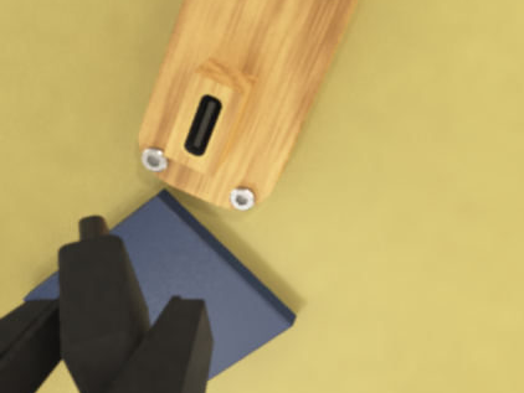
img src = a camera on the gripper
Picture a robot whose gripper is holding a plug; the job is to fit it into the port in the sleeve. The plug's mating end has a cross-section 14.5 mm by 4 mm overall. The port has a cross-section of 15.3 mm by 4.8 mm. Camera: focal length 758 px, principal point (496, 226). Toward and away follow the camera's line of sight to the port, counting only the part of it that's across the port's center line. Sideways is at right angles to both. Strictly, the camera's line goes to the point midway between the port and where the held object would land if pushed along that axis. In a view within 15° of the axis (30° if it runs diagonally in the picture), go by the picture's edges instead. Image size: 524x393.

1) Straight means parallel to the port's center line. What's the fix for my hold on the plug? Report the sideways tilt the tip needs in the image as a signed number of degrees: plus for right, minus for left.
26°

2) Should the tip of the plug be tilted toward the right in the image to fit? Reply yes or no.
yes

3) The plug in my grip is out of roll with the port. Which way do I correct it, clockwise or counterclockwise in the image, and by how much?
Clockwise, by 28°.

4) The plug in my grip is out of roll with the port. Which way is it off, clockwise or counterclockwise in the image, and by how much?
Counterclockwise, by 28°.

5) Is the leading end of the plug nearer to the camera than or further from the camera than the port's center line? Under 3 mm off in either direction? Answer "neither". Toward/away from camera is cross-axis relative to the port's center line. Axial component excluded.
further

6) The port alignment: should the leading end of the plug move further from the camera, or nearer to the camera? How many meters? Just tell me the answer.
0.0056 m nearer

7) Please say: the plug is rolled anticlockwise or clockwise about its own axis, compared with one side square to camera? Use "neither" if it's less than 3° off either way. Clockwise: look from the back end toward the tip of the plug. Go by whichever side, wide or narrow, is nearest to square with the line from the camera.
anticlockwise

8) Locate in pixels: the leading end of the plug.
(102, 248)

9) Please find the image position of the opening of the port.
(202, 126)

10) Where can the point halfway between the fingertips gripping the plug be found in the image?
(126, 315)

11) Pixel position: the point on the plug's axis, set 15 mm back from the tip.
(108, 308)

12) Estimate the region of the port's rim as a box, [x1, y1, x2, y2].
[184, 94, 222, 156]

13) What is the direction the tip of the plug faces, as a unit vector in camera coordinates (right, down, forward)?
[-0.42, -0.60, 0.68]

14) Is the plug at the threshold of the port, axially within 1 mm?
no

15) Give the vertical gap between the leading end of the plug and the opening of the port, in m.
0.0441

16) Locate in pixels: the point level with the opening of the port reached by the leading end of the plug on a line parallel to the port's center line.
(193, 147)

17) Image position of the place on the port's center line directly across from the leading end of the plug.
(112, 221)

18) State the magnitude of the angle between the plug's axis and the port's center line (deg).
28
